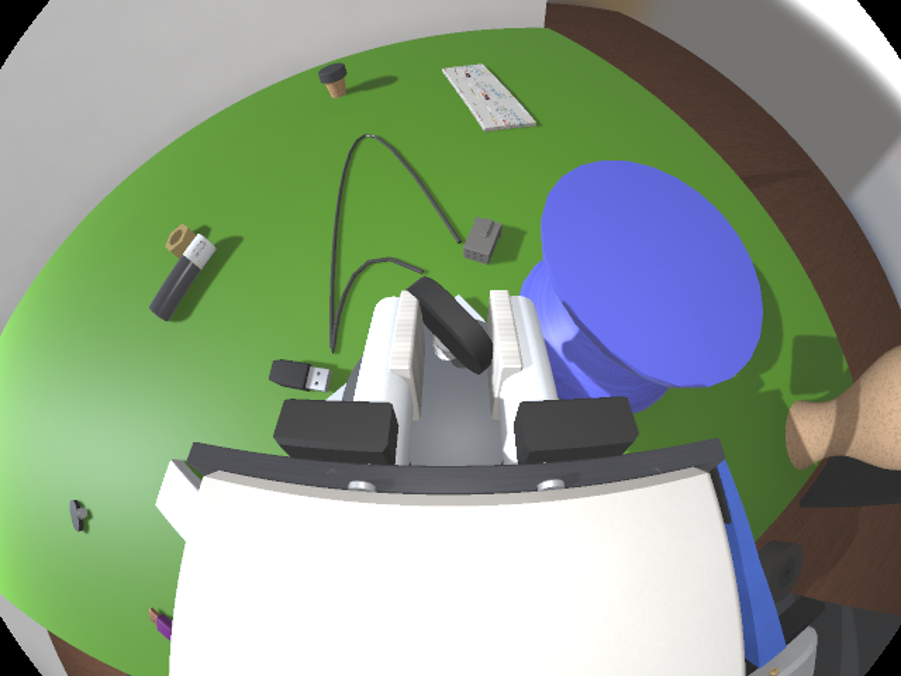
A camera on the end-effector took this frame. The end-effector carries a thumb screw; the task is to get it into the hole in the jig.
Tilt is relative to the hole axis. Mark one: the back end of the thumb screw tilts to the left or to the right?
right

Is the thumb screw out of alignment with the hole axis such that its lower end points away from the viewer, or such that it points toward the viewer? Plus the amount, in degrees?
away, 5°

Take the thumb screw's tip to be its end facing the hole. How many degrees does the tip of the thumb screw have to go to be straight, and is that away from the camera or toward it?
5°, toward the camera

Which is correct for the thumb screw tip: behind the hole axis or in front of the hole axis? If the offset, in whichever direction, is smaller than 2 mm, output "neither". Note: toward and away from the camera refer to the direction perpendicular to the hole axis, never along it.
in front

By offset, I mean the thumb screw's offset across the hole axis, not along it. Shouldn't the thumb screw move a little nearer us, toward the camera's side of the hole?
No

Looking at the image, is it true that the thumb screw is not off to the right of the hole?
Yes

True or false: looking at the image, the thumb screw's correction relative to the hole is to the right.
True
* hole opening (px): x=462, y=356
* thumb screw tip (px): x=447, y=346
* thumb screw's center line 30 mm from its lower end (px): x=450, y=317
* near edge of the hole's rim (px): x=463, y=368
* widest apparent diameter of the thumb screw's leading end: 28 px
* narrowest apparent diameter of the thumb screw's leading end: 27 px
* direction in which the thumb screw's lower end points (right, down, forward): [-0.05, 0.27, 0.96]
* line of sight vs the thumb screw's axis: 15°
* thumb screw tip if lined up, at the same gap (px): x=460, y=334
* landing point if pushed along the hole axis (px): x=451, y=366
